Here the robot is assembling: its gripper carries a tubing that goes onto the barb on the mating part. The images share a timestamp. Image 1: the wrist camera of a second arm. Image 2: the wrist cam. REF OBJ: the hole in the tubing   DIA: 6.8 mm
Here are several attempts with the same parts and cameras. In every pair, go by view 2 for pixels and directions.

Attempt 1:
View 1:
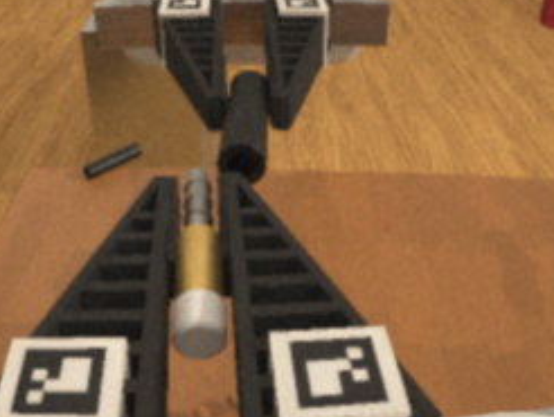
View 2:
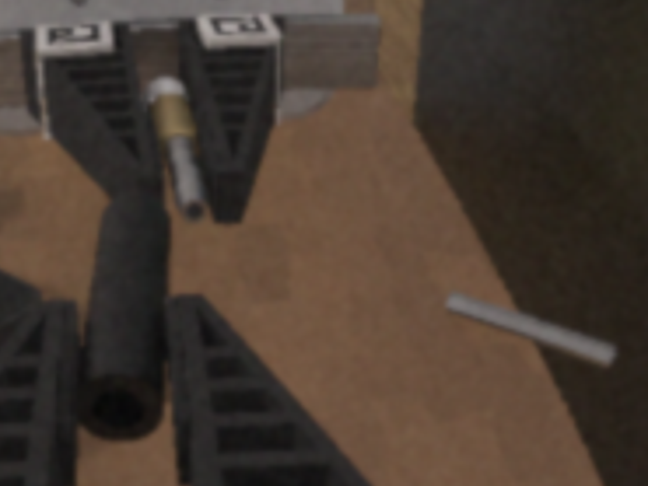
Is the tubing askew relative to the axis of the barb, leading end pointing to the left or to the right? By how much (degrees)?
Right, 7°
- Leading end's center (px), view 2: (136, 222)
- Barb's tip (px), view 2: (194, 211)

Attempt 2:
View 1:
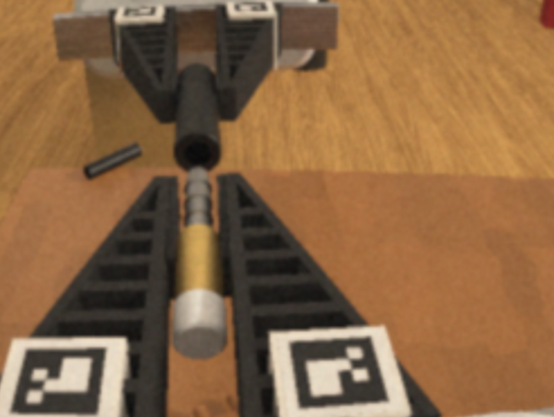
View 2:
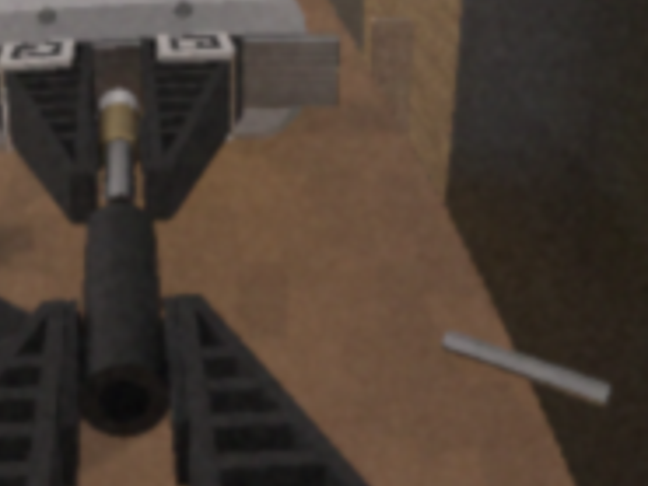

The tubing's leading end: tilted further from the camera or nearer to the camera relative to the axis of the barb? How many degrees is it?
0°

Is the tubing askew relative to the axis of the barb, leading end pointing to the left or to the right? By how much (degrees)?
0°

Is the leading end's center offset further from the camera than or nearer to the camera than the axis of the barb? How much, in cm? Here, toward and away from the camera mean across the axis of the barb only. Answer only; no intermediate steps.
0.00 cm
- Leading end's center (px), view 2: (120, 233)
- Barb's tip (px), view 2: (120, 205)

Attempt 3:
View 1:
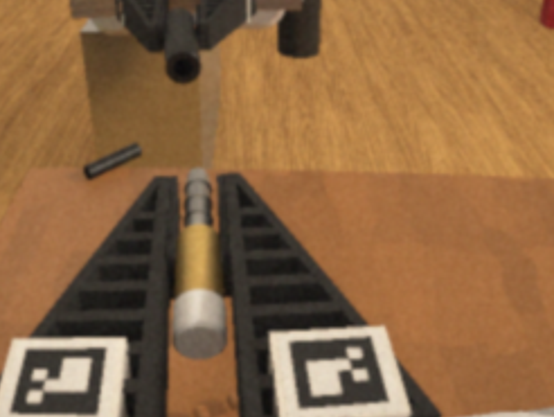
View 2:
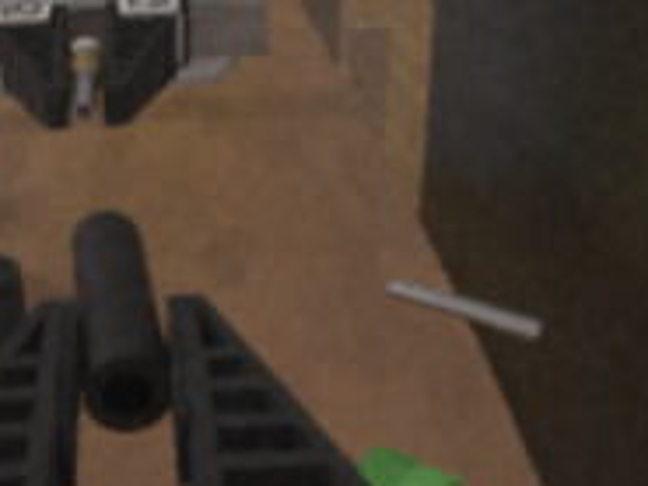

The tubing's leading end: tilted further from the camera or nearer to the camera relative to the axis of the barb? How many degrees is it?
Further, 2°

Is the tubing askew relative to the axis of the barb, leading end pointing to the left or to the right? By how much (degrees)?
Left, 3°

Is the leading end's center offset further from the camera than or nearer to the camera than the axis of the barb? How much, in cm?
Nearer, 0.05 cm
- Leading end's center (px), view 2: (106, 242)
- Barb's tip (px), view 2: (84, 111)

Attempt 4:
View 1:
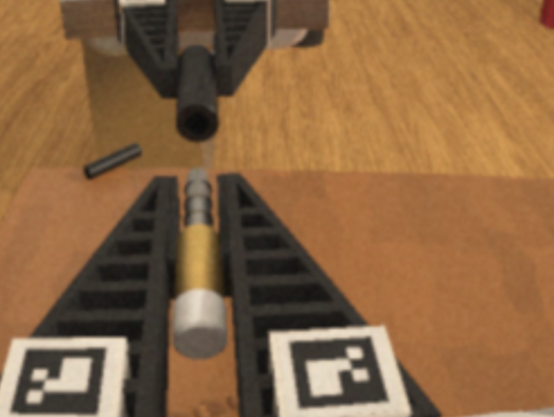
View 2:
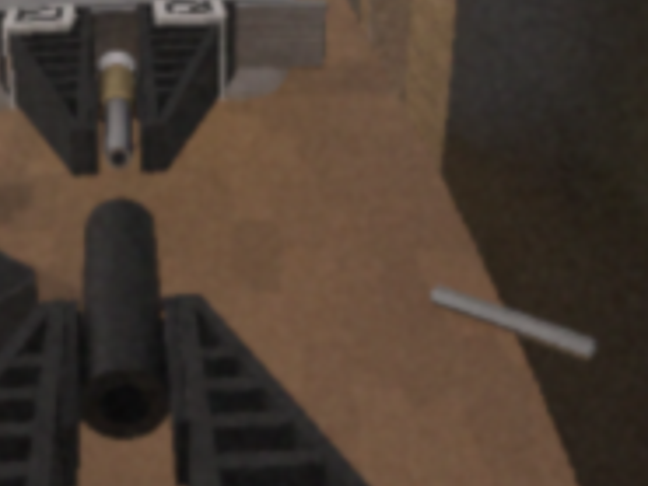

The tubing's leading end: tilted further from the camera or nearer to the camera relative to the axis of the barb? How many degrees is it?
0°

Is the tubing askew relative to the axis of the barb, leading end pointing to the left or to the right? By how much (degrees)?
0°

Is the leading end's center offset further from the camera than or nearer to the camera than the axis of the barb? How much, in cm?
Further, 0.01 cm
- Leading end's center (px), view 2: (120, 228)
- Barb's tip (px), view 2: (118, 158)

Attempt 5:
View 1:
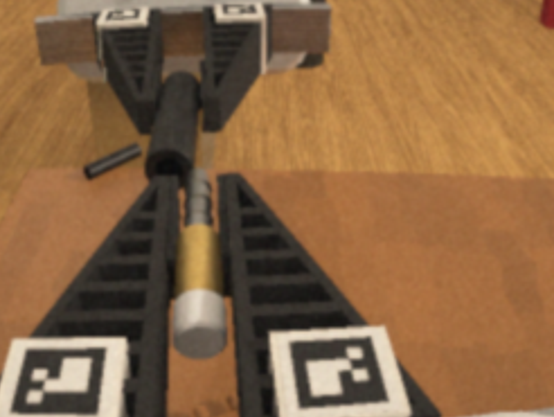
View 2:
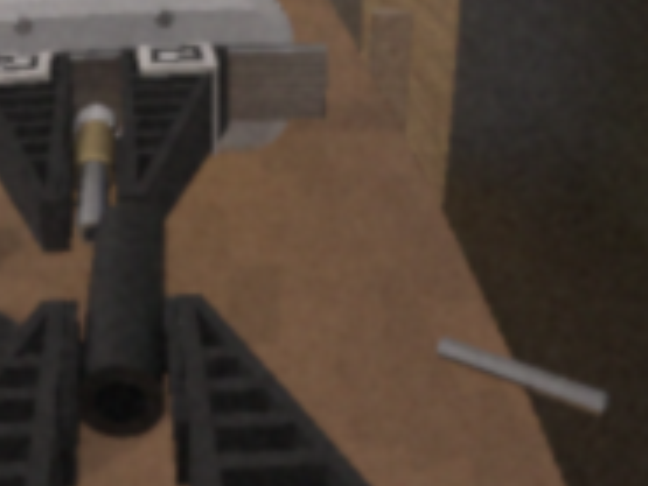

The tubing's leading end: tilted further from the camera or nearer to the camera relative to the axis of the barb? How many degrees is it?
0°

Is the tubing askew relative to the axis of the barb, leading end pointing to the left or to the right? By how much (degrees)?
Right, 3°

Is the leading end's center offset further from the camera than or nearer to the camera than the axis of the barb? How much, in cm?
Nearer, 0.13 cm
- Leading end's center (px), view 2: (131, 232)
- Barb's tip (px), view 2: (92, 233)
